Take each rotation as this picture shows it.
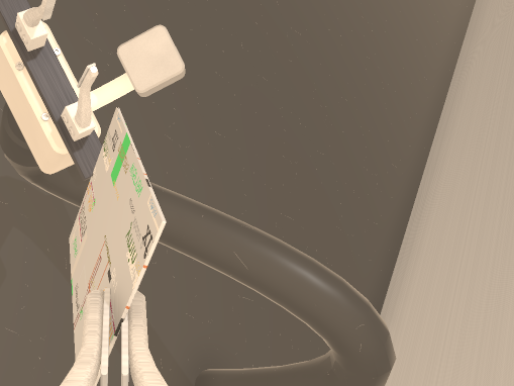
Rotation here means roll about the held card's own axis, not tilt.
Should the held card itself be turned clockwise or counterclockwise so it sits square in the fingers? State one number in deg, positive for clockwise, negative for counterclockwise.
-19
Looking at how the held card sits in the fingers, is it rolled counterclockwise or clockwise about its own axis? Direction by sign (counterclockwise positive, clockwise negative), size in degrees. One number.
-19
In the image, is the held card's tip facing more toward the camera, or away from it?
away
